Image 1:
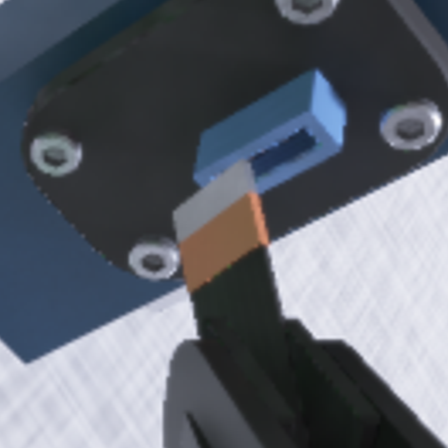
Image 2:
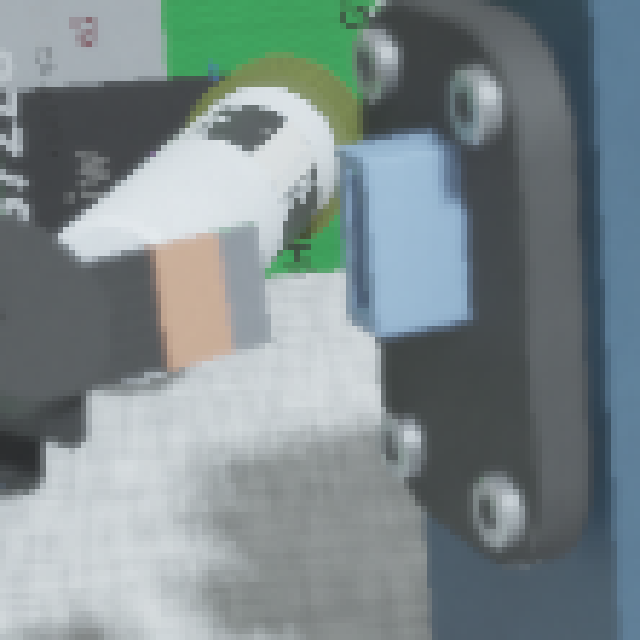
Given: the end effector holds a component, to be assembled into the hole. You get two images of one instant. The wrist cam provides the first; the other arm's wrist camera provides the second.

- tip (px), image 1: x=210, y=188
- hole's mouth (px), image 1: x=265, y=163
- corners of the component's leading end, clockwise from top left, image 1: x=172, y=212, x=241, y=158, x=250, y=162, x=180, y=216
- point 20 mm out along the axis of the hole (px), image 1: x=245, y=294
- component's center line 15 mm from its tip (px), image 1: x=237, y=314
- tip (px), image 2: x=260, y=282
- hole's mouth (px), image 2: x=356, y=243
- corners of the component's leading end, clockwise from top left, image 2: x=247, y=222, x=257, y=222, x=273, y=342, x=262, y=342
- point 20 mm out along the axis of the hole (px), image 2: x=98, y=291
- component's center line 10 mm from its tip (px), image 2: x=157, y=308
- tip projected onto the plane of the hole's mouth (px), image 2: x=338, y=267
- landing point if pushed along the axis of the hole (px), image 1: x=217, y=150
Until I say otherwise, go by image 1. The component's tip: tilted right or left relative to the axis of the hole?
left
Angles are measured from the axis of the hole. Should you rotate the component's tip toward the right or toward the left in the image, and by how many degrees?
Toward the right, 16.6°
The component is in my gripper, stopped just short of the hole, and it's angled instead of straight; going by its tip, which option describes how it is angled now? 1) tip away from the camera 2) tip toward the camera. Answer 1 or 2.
2
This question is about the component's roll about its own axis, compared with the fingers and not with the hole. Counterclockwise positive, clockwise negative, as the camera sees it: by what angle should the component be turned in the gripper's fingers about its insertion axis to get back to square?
31.1°
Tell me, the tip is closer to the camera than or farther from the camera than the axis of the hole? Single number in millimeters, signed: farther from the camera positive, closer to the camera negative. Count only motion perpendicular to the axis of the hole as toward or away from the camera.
-1
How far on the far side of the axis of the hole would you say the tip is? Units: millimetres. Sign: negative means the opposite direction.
-1
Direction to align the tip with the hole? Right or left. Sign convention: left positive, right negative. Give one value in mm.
-5
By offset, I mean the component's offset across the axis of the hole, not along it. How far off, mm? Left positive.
5 mm
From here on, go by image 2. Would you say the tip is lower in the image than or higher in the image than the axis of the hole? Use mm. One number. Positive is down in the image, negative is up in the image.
+2
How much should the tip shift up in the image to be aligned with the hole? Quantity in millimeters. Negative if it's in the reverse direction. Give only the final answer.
+2
